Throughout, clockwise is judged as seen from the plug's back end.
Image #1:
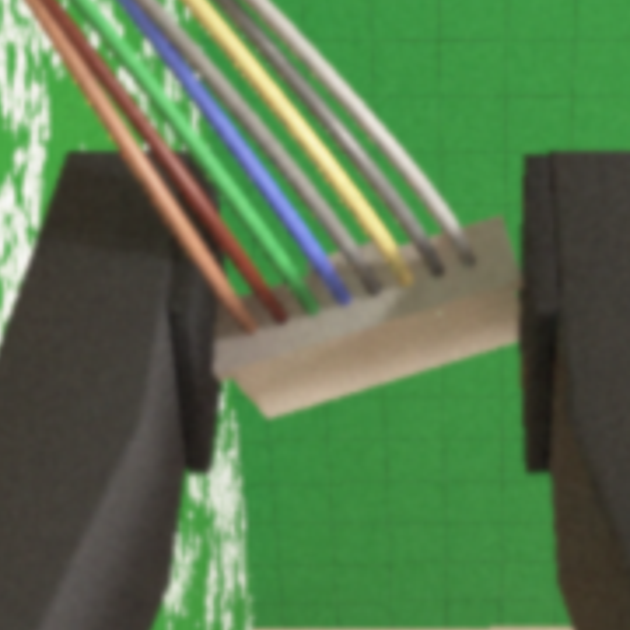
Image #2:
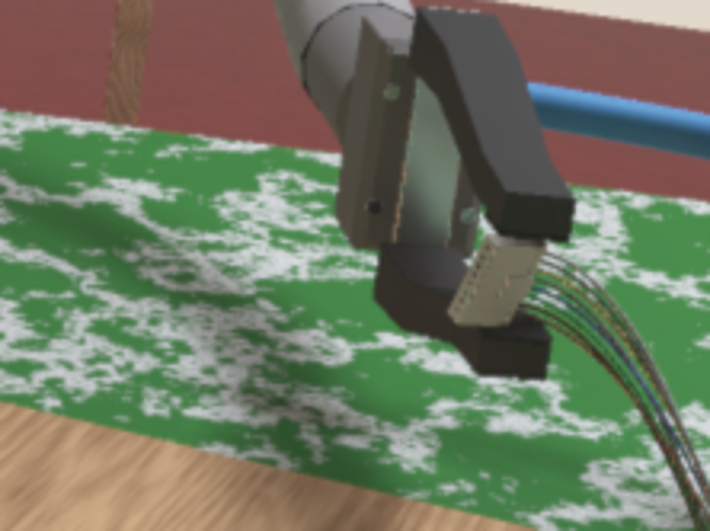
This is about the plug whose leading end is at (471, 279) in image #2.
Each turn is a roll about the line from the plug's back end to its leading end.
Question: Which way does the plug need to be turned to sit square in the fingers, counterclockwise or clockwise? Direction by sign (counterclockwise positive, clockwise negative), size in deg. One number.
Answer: -16
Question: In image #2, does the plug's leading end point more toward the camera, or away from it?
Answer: toward
